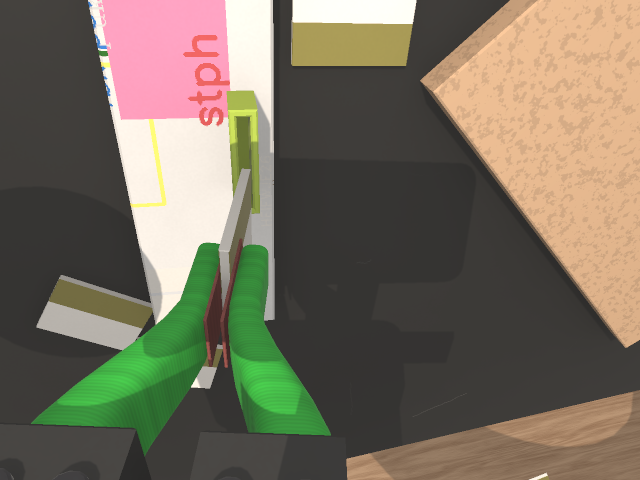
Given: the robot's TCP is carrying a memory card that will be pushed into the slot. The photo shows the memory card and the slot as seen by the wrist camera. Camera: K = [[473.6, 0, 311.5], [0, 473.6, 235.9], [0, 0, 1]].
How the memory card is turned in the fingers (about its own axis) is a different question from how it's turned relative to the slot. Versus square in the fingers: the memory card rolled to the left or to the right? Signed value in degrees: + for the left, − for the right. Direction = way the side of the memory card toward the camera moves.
-1

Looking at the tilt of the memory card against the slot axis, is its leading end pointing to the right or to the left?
right

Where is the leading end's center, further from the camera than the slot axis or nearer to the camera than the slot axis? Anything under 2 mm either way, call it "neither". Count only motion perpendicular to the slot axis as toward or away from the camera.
further

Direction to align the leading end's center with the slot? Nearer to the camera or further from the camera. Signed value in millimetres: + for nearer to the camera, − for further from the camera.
9.9
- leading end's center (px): [247, 210]
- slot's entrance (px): [245, 166]
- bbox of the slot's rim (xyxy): [236, 117, 253, 209]
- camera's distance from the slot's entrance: 12.0 cm
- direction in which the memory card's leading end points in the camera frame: [0.02, -0.59, 0.81]
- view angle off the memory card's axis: 34 degrees
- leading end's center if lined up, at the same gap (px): [246, 176]
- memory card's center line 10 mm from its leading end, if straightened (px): [249, 233]
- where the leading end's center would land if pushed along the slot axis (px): [246, 200]
